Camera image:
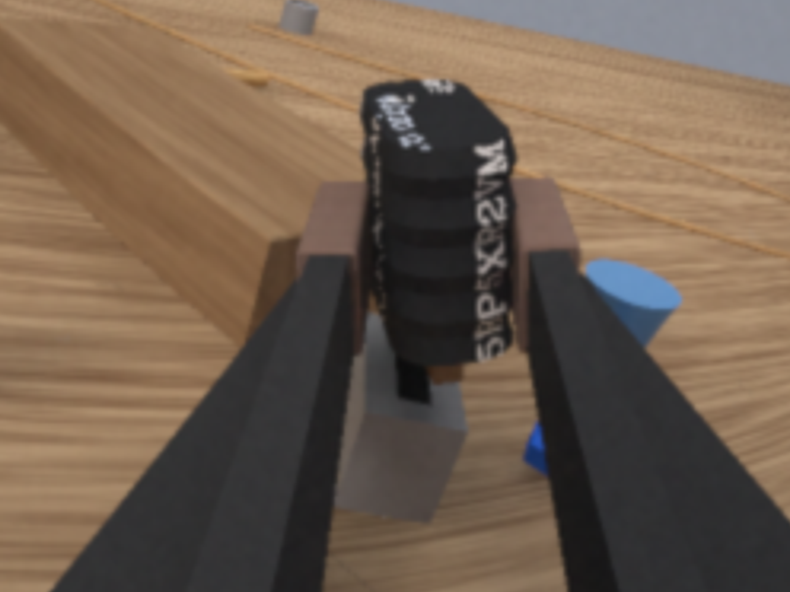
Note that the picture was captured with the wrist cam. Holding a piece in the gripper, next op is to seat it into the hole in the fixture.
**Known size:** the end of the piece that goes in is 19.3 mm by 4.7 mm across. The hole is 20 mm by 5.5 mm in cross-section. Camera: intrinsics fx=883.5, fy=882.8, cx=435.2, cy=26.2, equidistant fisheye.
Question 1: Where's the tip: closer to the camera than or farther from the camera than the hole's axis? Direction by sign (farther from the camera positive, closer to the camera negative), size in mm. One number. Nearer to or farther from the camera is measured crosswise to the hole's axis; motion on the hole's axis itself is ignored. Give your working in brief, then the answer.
Tip at (435, 353), hole at (411, 367)
Gap along the axis ≈ 3.4 mm
Pushed straight in, it lands at (429, 370)
Its miss has a component of 2.8 px farther from the camera
Scale that way ≈ 3.07 px/mm
Offset = 2.8 / 3.07 = 0.9 mm
Answer: 0.9

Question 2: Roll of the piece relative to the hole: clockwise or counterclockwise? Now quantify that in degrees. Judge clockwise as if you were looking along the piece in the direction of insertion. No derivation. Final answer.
8° counterclockwise

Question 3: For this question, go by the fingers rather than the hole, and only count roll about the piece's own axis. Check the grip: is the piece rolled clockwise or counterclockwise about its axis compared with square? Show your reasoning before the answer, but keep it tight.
Across its tip, its midline runs from (421, 355) to (448, 352)
Square in the fingers, that would run from (421, 353) to (449, 353)
So it's rolled about 12° counterclockwise
Answer: Counterclockwise

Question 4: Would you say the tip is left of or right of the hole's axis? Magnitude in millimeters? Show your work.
Tip at (435, 353), hole at (411, 367)
Gap along the axis ≈ 3.4 mm
Pushed straight in, it lands at (429, 370)
Its miss has a component of 17.6 px right
Scale that way ≈ 6.17 px/mm
Offset = 17.6 / 6.17 = 2.9 mm
Answer: 2.9 mm right

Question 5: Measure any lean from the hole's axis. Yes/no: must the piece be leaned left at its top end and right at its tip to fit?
no

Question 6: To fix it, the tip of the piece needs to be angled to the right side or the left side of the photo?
It needs to be angled to the left side.

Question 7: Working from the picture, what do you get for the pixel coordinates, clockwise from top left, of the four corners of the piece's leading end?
(411, 328), (437, 325), (462, 381), (433, 385)

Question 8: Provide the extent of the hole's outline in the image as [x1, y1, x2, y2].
[393, 332, 432, 405]

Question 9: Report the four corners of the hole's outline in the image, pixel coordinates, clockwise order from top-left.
(393, 332), (424, 339), (432, 405), (397, 398)

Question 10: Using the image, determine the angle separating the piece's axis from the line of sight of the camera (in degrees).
58

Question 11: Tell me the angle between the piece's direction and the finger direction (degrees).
90
